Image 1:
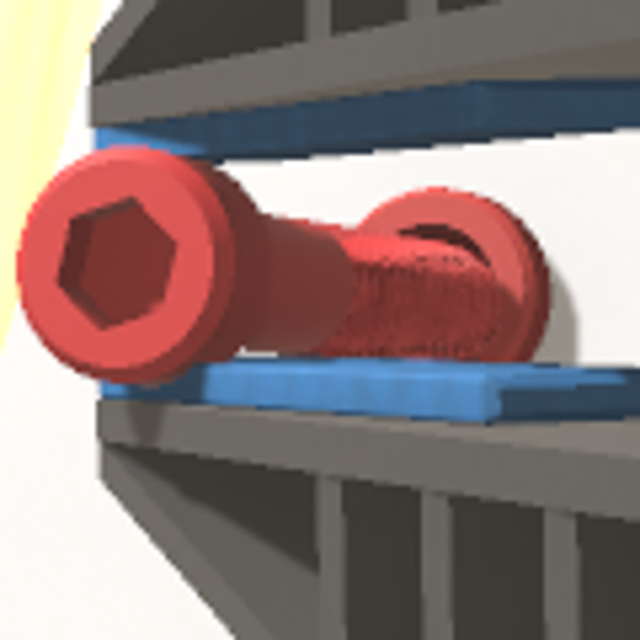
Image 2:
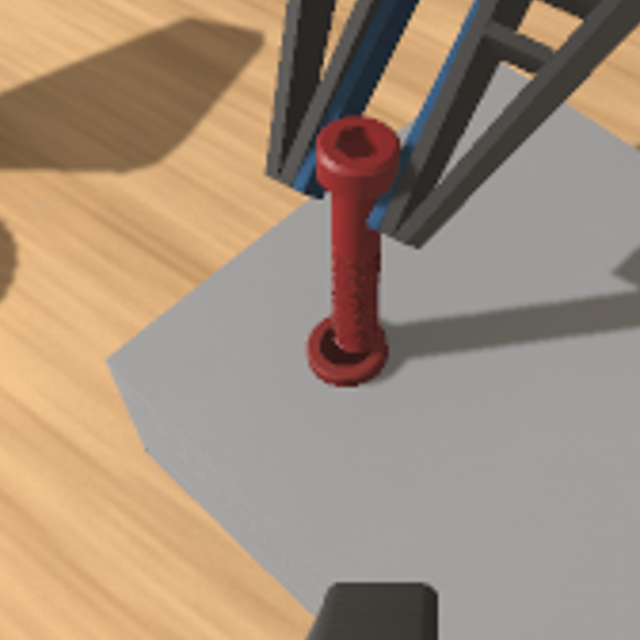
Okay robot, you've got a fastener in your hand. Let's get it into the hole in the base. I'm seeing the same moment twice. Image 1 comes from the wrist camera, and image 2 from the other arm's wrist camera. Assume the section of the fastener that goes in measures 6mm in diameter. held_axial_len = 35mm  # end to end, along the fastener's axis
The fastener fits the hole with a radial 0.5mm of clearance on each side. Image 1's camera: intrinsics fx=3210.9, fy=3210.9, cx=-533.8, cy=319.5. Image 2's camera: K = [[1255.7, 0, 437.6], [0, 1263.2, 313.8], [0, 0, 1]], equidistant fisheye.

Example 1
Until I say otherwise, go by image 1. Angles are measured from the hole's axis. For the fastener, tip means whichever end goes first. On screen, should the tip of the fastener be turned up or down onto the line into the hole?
down
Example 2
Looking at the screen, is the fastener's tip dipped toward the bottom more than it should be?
No
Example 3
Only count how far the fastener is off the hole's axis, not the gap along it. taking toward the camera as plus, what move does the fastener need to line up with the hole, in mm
-1 mm
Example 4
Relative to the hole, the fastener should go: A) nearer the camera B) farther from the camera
B
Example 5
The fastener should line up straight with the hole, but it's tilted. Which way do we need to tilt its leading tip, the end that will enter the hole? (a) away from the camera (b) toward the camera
b
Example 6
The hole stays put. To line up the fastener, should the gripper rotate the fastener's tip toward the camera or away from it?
Rotate the tip 5° toward the camera.
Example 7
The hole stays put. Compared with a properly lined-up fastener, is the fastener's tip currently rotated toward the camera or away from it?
The tip is rotated 5° away from the camera.
